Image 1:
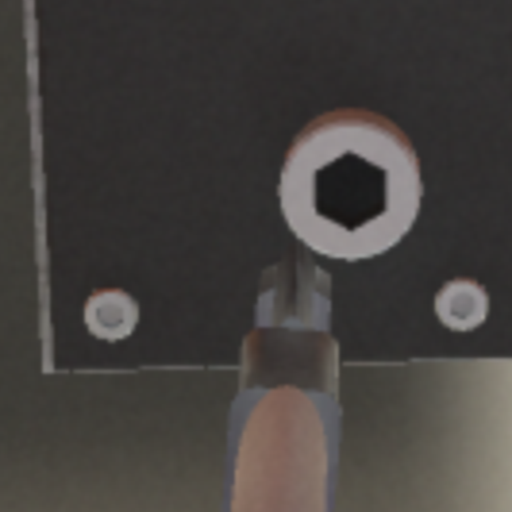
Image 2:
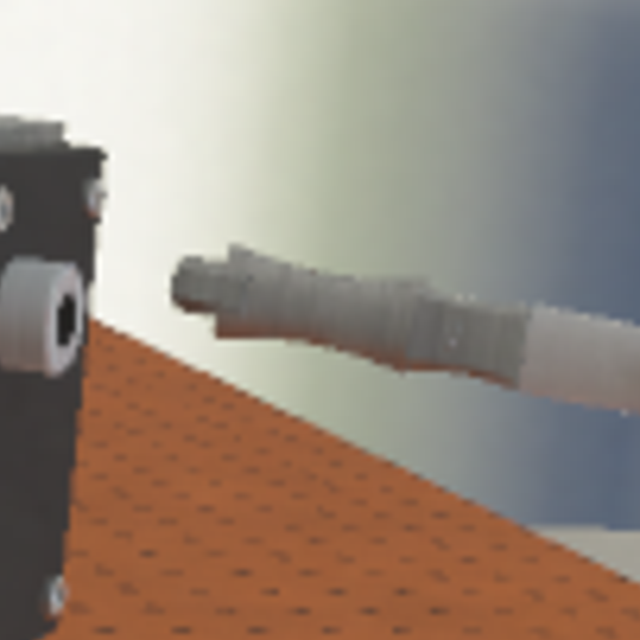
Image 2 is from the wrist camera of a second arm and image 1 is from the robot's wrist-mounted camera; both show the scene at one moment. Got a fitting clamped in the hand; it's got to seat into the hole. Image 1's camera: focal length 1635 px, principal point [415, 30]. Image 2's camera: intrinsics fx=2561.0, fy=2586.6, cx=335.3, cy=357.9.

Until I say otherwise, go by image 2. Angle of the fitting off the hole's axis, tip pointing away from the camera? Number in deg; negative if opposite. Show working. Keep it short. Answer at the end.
If it were straight, the fitting would be seen about 73° from end-on
It's seen about 72° from end-on
Its tail end leans 73 - 72 = 1° towards the camera, so its tip points away from the camera
Answer: 1
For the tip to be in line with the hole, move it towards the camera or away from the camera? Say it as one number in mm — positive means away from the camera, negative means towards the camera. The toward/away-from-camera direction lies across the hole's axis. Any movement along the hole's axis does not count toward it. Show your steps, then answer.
Image 2: tip at [178, 281], hole at [66, 320]
Image 1: tip at [294, 291], hole at [350, 191]
Let g be the gap along the axis, d the offset away from image 2's camera, and s the offset downward in image 2
s ≈ -5.7 mm
In image 2 it looks 11.2 mm out along the axis: 0.95 g + 0.32 d = 11.2
In image 1 it looks -3.9 mm across the axis (right is positive): -1.0 d + 0.05 s = -3.9
Solving: g = 10.6 mm, d = 3.6 mm
Answer: -3.6
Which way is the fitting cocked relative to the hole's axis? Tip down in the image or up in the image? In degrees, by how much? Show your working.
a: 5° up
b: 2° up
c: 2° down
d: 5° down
Tip at [178, 281]
30 mm back along its center line: [449, 333]
If it were straight, that would be at [452, 321]
The difference has a component of 12.8 px down in the image
At about 9.72 px/mm, that's 12.8 / 9.72 = 1.3 mm
Its tail end leans asin(1.3 / 30) = 2° that way, so its tip points up in the image
Answer: b
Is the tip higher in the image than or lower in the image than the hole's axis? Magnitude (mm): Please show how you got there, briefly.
Tip at [178, 281], hole at [66, 320]
Gap along the axis ≈ 10.6 mm
Pushed straight in, it lands at [84, 268]
Its miss has a component of 54.0 px up in the image
Scale that way ≈ 9.45 px/mm
Offset = 54.0 / 9.45 = 5.7 mm
Answer: 5.7 mm higher
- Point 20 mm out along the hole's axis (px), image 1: [347, 255]
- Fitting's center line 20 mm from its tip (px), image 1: [288, 368]
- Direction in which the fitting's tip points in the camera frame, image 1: [-0.05, -0.09, 0.99]
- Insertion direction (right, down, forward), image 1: [-0.03, -0.13, 0.99]
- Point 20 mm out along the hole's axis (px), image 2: [246, 347]
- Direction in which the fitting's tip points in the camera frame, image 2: [-0.95, -0.19, 0.24]
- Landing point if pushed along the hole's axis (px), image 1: [300, 254]
